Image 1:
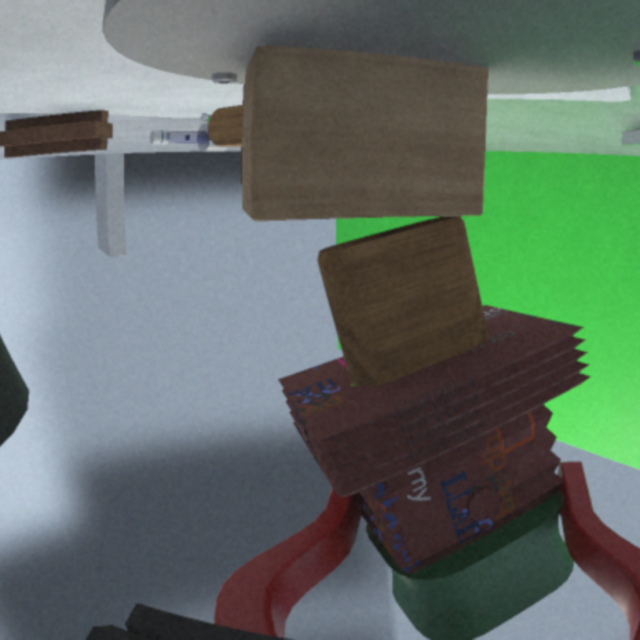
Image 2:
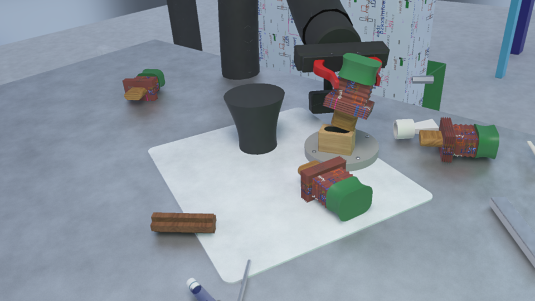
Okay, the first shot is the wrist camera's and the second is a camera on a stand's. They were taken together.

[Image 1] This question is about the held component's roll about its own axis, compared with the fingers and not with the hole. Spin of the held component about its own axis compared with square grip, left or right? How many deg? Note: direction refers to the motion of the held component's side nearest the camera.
32 degrees right
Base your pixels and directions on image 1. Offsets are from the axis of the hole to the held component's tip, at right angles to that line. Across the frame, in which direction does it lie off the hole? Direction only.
right
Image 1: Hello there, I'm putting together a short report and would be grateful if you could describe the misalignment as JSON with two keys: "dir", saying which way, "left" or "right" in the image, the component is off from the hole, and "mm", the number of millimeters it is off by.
{"dir": "right", "mm": 7}
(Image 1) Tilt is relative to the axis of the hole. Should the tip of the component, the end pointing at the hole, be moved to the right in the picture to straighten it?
Yes
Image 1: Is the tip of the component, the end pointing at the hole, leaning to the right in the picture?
No
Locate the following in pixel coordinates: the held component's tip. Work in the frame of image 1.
(391, 231)
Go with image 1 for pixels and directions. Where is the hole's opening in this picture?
(357, 211)
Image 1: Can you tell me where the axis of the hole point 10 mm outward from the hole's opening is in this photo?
(357, 263)
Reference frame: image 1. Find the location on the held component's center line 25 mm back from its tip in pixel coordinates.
(420, 353)
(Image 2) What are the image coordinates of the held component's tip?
(342, 126)
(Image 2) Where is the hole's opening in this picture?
(337, 129)
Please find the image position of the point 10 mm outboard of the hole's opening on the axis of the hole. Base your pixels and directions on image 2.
(337, 122)
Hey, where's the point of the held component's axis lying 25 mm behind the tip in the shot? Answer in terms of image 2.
(347, 108)
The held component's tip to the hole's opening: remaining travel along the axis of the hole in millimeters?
4 mm
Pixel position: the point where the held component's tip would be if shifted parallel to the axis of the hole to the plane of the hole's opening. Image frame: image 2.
(342, 129)
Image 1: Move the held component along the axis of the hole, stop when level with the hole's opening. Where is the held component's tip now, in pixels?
(391, 212)
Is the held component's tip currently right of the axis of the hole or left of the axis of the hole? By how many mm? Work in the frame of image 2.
6 mm right
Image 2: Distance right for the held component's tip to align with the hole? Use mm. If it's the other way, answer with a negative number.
-6
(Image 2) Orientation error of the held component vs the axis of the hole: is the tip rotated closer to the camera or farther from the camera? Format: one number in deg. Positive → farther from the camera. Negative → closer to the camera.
-4
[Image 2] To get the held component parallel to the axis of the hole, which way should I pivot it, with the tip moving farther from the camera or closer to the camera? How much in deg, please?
4 degrees farther
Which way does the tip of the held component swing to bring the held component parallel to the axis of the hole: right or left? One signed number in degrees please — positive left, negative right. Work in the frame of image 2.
-14
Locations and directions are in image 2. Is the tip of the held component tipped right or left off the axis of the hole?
Left
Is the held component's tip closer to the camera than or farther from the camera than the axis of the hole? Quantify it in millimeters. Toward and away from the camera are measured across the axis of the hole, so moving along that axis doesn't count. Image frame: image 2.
Hard to tell from this view: somewhere between 4 mm closer and 7 mm farther. A closer look or another angle would help.
